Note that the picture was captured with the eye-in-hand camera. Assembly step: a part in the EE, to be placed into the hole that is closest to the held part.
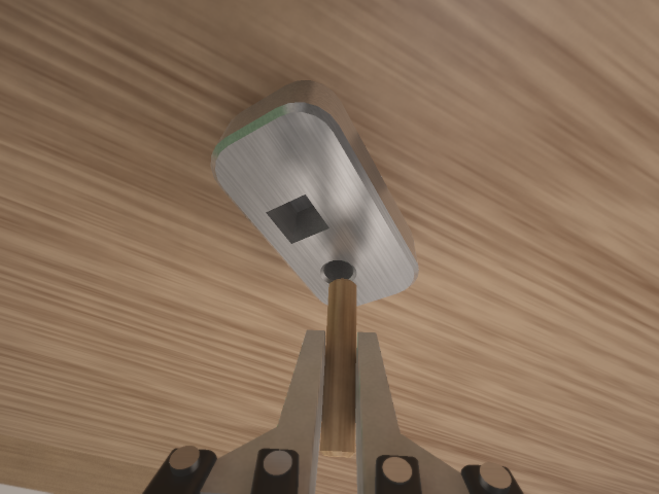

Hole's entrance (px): [338, 273]
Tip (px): [342, 283]
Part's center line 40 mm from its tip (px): [338, 423]
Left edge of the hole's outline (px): [323, 272]
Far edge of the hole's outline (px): [338, 283]
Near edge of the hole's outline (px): [338, 262]
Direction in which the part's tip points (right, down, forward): [0.05, -0.86, 0.51]
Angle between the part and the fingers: 41°

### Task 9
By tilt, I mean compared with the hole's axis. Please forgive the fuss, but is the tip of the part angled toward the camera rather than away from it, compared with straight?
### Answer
Yes

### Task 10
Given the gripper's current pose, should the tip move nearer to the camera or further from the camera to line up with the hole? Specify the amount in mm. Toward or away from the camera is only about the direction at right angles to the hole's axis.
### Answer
Further, 0.4 mm
